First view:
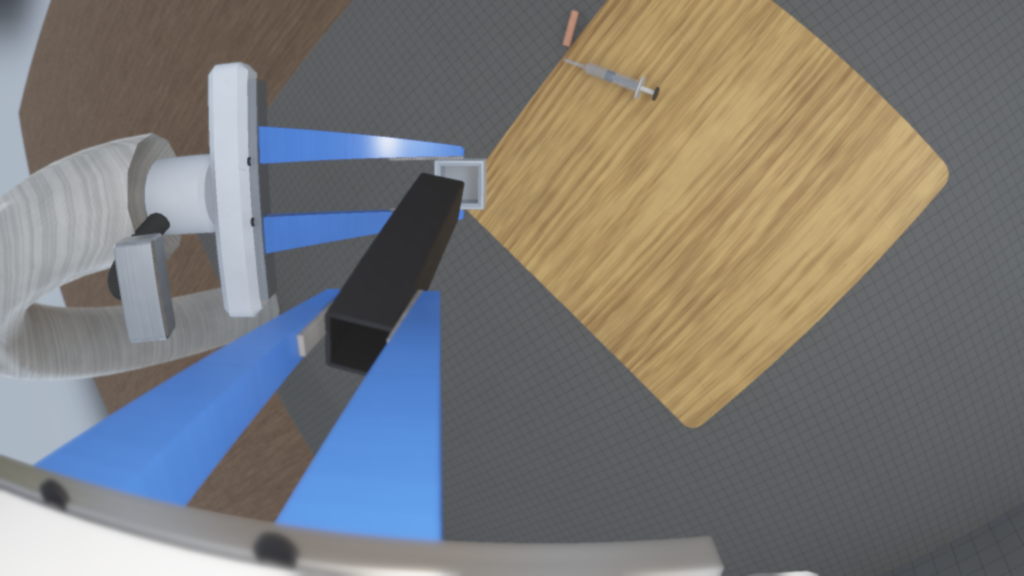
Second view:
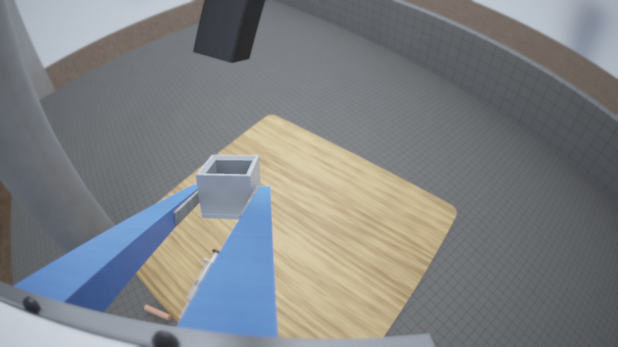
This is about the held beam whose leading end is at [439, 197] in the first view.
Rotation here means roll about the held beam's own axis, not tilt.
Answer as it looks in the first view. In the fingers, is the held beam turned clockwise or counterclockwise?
clockwise
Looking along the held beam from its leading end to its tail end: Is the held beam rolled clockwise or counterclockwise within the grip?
counterclockwise
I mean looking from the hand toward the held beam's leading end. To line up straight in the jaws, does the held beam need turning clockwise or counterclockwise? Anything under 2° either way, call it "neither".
counterclockwise
